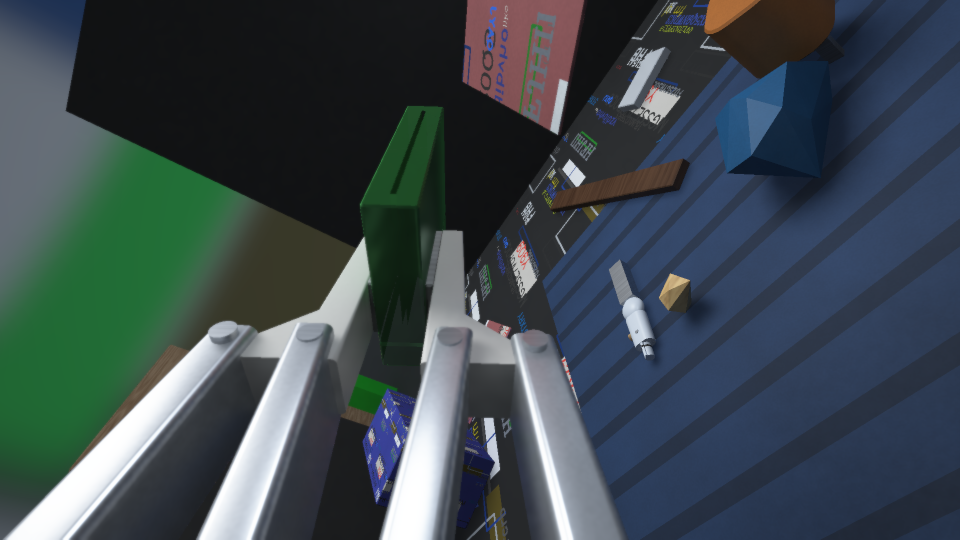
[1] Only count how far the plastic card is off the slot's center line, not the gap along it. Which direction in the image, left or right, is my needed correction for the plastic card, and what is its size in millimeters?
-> Left, 24.0 mm
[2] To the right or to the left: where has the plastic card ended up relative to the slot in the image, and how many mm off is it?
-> To the right, 24.0 mm
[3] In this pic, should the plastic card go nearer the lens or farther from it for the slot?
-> Nearer
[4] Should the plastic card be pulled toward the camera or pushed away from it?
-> pulled
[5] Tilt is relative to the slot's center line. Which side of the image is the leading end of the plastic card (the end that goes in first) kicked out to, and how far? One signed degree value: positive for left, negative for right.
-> 3.7°
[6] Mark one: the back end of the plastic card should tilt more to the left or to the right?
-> left
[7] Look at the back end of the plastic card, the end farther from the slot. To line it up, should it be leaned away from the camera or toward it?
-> Toward it
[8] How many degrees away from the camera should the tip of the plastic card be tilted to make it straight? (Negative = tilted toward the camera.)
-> 1.6°
